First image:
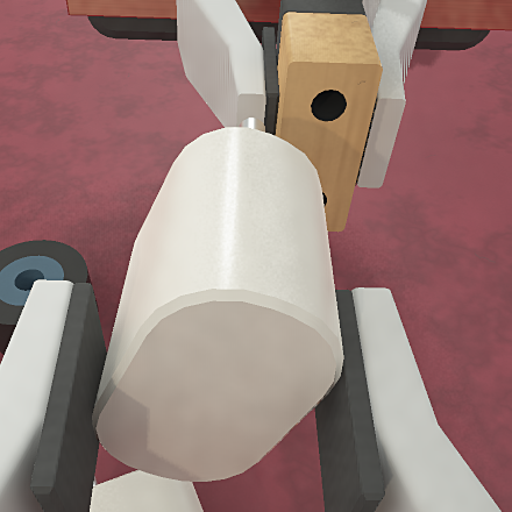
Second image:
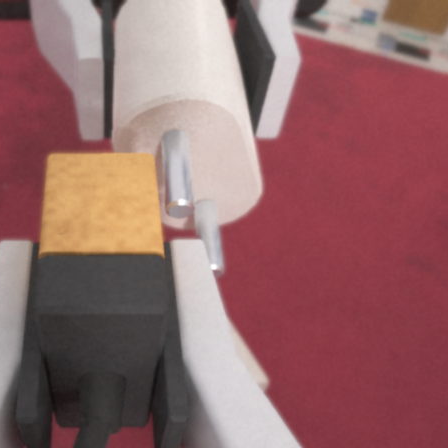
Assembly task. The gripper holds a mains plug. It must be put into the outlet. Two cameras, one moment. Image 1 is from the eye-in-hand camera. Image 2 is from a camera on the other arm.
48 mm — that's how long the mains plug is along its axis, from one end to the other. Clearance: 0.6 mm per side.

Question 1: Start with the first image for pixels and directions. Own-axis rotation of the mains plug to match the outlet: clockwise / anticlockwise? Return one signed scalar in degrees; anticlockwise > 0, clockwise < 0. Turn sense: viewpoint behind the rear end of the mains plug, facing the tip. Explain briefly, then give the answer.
Across its tip, its midline runs from (214, 169) to (236, 179)
Matched to the outlet, that would run from (213, 174) to (238, 175)
So it's rolled about 24° clockwise
Answer: 24
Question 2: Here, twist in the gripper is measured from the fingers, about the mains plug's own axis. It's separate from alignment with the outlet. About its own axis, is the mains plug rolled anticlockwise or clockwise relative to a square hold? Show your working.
Across its tip, its midline runs from (214, 169) to (236, 179)
Square in the fingers, that would run from (213, 174) to (238, 175)
So it's rolled about 24° clockwise
Answer: Clockwise
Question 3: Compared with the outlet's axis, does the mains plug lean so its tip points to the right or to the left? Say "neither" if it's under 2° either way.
neither
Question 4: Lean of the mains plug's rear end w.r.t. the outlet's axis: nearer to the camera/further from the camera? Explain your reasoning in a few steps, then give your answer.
If it were straight, the mains plug would be seen about 37° from end-on
It's seen about 32° from end-on
Its rear end leans 37 - 32 = 5° nearer to the camera, so its tip points further from the camera
Answer: Nearer
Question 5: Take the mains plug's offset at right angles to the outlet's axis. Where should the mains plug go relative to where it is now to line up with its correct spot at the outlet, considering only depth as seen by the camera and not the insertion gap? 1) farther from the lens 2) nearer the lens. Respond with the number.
2
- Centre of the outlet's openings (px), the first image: (319, 157)
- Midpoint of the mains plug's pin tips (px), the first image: (225, 174)
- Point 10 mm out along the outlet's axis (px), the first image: (325, 195)
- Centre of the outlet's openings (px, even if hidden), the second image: (101, 236)
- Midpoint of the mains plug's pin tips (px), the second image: (197, 245)
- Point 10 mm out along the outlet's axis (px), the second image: (101, 190)
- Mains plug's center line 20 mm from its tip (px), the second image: (189, 154)
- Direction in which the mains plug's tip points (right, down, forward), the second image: [-0.02, 0.84, -0.55]
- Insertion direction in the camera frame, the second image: [0.01, 0.78, -0.62]
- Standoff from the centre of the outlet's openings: 1.0 mm
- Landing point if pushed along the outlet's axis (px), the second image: (198, 250)
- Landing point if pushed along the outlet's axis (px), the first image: (225, 171)
